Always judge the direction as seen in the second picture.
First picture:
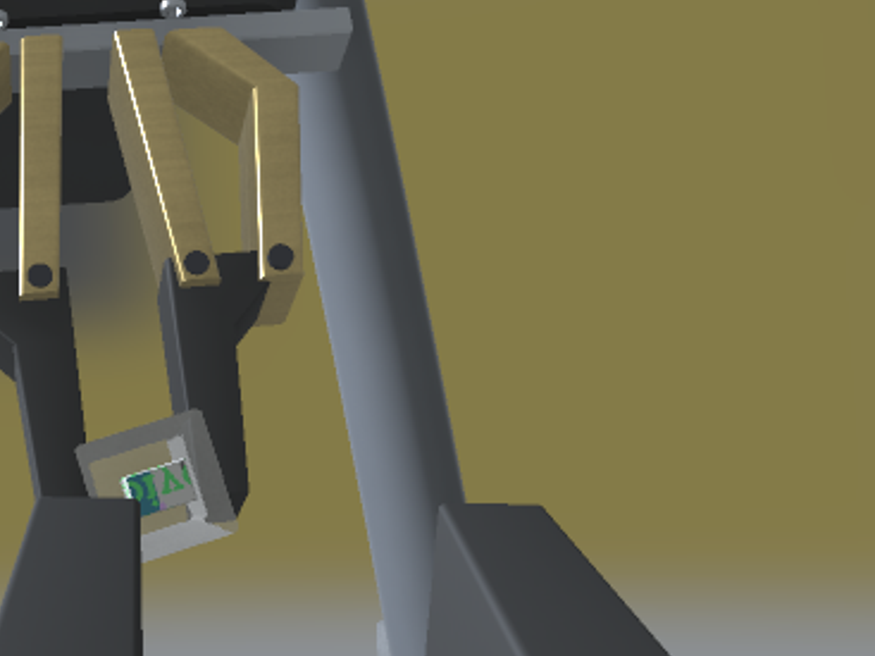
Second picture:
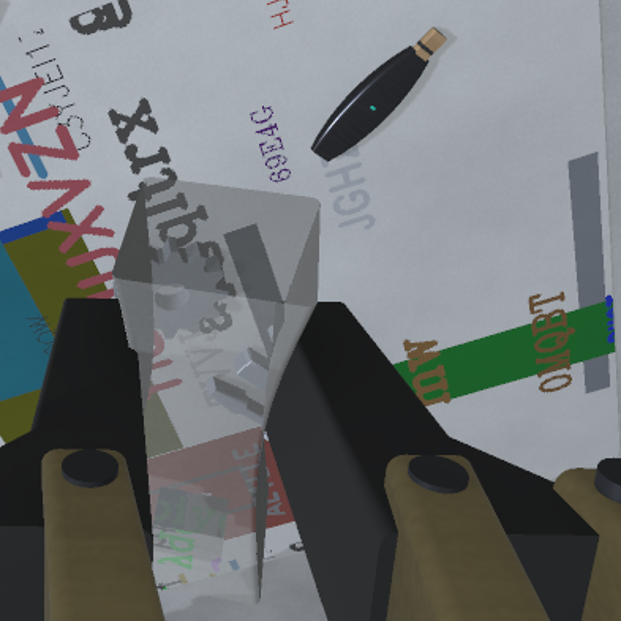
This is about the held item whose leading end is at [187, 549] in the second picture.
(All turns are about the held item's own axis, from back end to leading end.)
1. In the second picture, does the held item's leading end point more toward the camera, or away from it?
away
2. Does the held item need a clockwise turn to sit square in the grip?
no
